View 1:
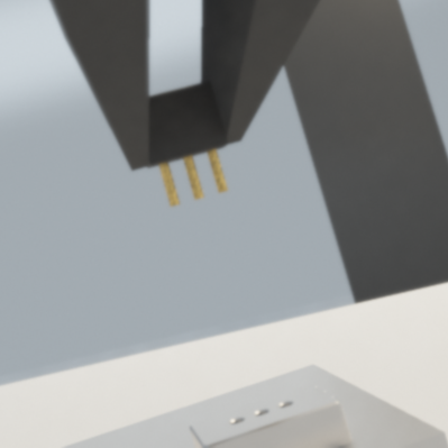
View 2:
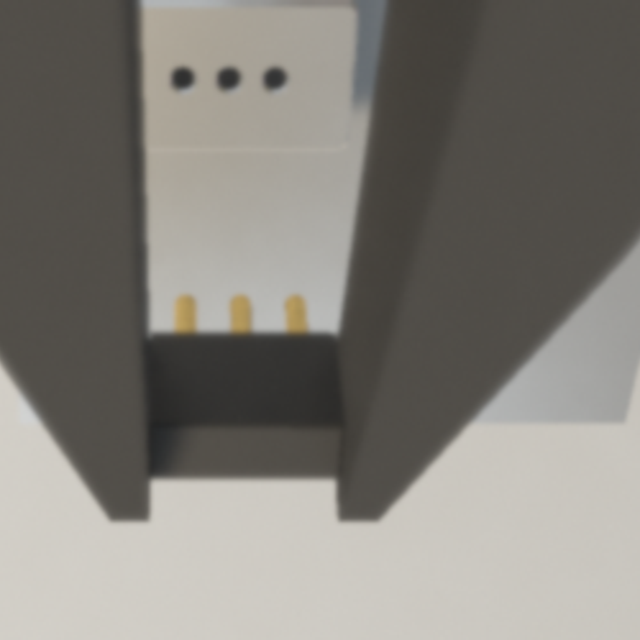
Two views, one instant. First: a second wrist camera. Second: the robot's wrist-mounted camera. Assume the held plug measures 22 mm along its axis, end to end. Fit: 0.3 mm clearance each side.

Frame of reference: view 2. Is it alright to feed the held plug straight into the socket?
Yes. It's lined up and straight, so slide it straight in.
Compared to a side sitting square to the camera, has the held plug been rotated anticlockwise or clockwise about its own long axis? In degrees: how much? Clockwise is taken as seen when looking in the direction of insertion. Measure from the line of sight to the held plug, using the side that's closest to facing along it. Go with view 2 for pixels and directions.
Clockwise, 3 degrees
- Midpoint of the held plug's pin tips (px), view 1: (199, 198)
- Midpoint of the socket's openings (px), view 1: (261, 412)
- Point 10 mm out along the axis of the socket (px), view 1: (247, 362)
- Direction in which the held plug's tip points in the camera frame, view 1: [0.27, 0.96, -0.08]
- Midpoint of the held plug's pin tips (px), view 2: (240, 303)
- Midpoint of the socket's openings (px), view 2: (229, 79)
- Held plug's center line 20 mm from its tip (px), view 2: (245, 437)
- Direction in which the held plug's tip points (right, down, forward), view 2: [0.00, -0.72, 0.69]
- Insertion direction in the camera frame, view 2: [0.00, -0.72, 0.69]
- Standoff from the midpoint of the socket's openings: 43.3 mm
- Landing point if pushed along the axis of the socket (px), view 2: (230, 79)
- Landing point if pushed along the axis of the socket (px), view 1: (260, 412)
